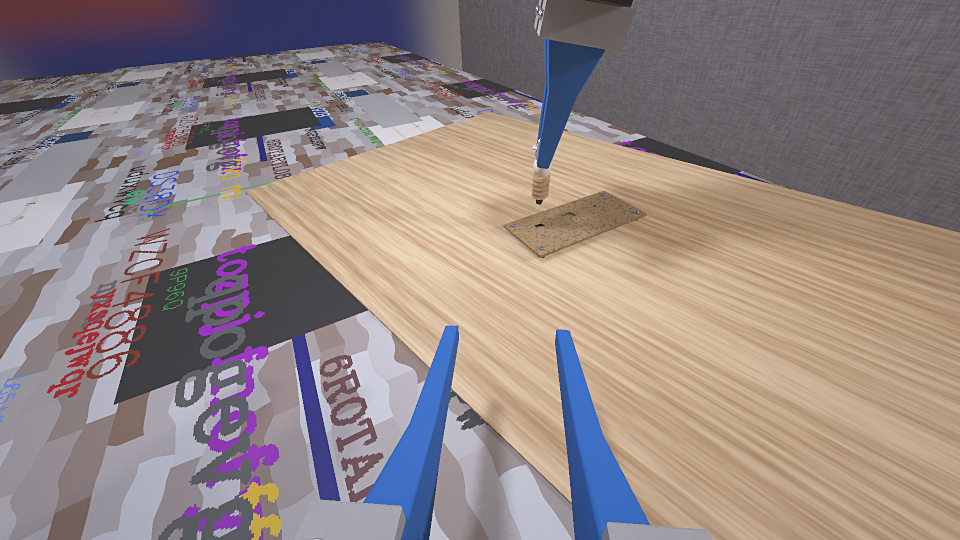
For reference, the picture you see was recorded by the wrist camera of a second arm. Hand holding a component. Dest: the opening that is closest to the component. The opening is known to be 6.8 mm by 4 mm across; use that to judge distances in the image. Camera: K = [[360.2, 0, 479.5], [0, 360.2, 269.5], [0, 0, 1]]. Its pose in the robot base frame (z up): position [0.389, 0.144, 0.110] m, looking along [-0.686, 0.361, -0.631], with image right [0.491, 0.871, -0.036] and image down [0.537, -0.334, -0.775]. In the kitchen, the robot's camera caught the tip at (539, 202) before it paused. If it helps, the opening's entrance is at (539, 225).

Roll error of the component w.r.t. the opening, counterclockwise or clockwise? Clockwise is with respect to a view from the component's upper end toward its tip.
counterclockwise
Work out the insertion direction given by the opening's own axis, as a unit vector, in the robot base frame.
[0.00, 0.00, -1.00]
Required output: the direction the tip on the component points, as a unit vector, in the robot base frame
[-0.01, 0.00, -1.00]
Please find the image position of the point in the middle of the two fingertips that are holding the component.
(541, 162)
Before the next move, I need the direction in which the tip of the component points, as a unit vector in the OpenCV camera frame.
[0.03, 0.77, 0.64]
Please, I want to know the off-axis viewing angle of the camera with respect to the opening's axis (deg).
58 deg
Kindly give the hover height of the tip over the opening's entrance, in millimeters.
17.9 mm
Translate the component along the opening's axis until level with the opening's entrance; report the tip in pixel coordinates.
(537, 224)
